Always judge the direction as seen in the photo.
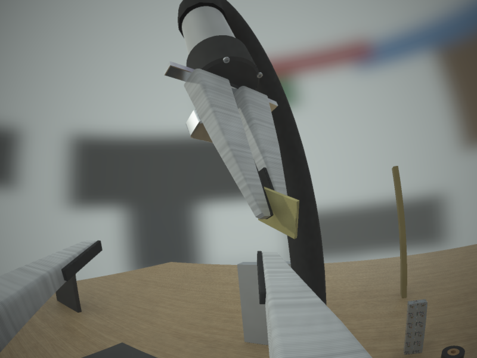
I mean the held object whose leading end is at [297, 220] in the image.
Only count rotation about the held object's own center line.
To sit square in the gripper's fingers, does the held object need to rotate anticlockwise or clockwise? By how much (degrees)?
Clockwise, 20°
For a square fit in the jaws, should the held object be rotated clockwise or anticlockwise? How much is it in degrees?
Clockwise, 20°
